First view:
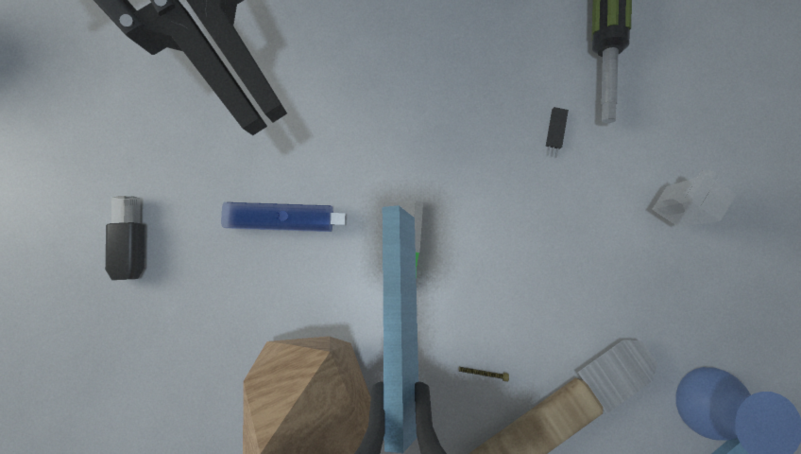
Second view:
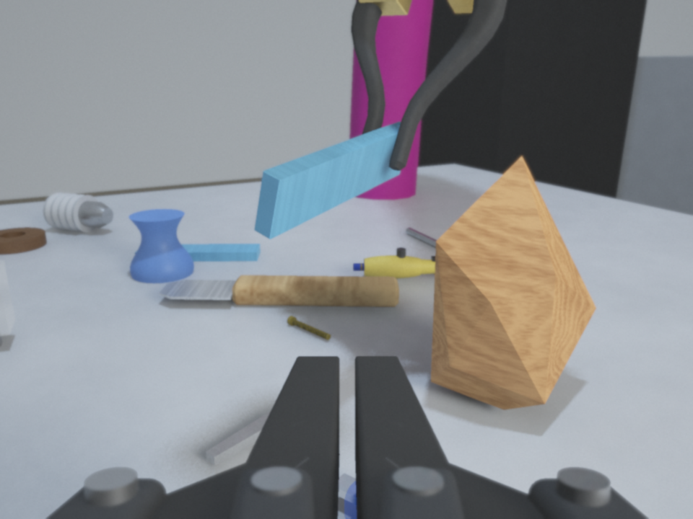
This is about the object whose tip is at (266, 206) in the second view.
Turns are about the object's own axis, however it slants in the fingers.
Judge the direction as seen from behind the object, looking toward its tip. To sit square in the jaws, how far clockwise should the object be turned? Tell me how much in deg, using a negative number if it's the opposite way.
17.8
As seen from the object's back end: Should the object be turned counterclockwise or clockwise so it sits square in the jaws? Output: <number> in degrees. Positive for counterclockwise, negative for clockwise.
-17.8
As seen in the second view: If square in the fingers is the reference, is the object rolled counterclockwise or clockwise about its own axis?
Clockwise
